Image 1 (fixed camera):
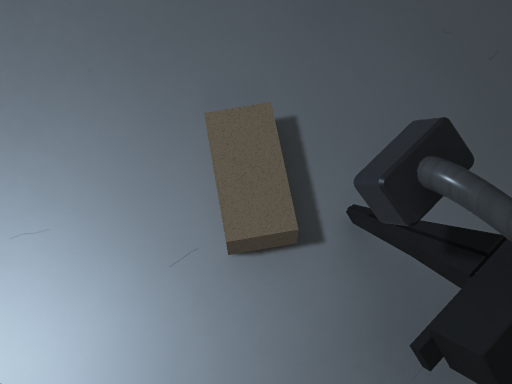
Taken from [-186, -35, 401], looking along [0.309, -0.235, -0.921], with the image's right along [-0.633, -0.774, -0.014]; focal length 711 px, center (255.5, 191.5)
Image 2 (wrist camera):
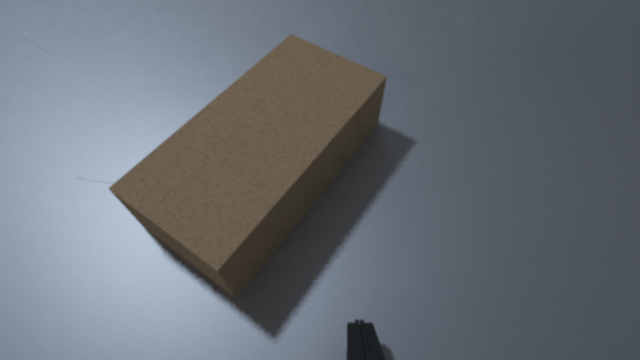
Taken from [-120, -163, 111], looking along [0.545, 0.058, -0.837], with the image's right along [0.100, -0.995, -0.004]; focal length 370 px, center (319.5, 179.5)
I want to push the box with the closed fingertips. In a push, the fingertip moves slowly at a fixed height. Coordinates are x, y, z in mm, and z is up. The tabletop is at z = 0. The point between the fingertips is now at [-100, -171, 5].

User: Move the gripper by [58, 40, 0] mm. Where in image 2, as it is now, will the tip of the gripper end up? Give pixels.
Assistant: [253, 152]

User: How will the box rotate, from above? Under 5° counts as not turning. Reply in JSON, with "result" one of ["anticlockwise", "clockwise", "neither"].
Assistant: {"result": "clockwise"}

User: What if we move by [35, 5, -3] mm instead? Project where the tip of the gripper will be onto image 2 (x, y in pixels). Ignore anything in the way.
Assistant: [348, 222]
